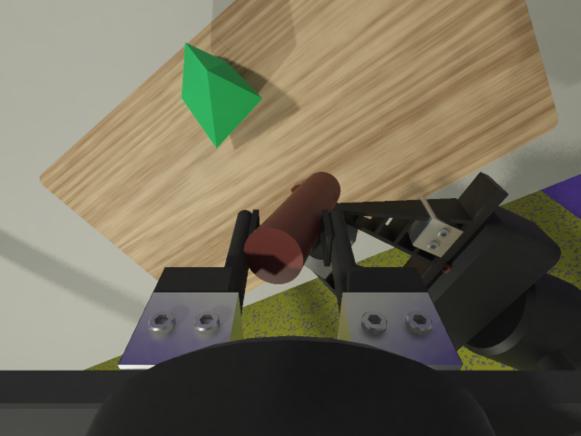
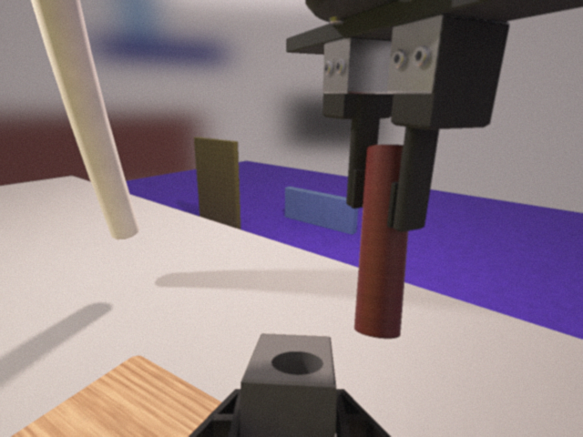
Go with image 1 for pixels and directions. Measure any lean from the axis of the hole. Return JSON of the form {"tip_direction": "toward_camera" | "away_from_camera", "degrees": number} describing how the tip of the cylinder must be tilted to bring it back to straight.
{"tip_direction": "toward_camera", "degrees": 3.5}

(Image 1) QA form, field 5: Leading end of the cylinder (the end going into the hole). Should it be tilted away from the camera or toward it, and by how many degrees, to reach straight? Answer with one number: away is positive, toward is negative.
-3.5°

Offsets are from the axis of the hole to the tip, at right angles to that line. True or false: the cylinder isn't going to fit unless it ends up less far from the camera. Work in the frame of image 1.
False

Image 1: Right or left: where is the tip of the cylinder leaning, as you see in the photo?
right

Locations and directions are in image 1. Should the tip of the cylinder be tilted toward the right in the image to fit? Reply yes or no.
no
